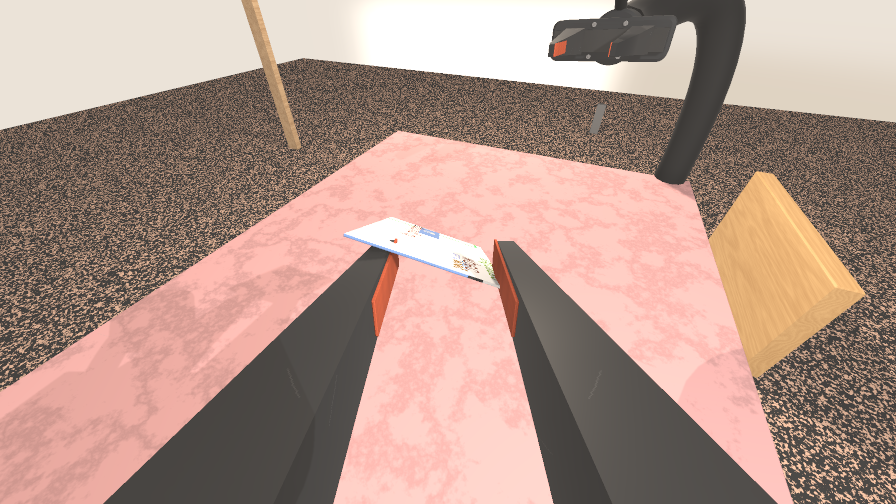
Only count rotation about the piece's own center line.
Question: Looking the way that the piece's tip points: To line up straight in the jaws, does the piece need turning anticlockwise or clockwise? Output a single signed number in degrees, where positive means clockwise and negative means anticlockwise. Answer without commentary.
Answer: -18.5

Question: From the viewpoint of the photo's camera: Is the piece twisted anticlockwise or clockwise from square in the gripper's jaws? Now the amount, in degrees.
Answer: clockwise, 18.5°

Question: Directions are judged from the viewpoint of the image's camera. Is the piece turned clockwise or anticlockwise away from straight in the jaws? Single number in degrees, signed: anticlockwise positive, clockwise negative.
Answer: -18.5
